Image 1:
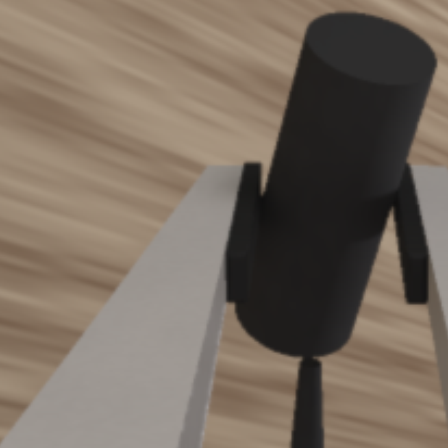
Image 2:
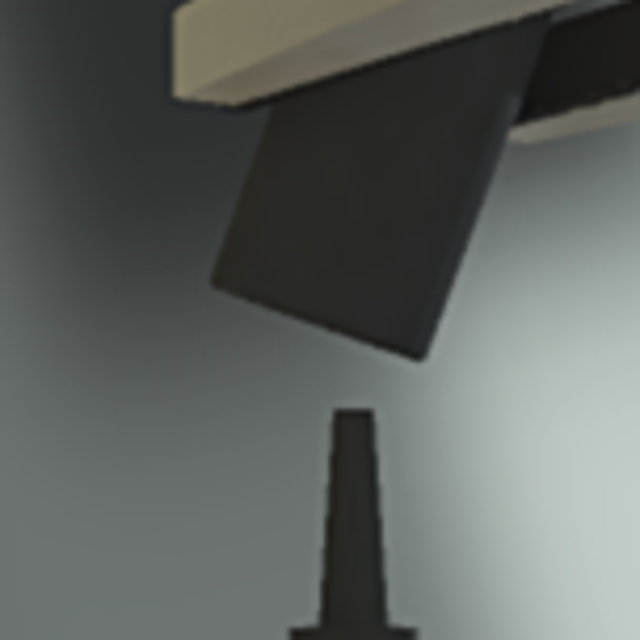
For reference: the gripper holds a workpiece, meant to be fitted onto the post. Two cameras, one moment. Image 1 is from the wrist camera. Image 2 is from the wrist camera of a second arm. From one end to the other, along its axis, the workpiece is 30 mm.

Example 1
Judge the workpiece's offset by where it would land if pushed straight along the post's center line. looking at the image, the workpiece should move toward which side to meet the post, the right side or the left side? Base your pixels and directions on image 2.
the right side
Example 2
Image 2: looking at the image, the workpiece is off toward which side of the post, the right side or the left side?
the left side
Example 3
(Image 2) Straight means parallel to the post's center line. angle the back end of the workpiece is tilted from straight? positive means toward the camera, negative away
+8°
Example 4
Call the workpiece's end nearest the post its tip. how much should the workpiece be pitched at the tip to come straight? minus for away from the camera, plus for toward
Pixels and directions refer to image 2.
+8°
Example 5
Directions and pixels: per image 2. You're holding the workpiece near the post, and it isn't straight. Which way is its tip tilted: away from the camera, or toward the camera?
away
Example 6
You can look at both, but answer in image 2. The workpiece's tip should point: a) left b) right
b
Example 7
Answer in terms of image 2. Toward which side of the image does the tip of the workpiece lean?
Left
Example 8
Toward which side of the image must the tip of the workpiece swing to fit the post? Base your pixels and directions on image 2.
Right
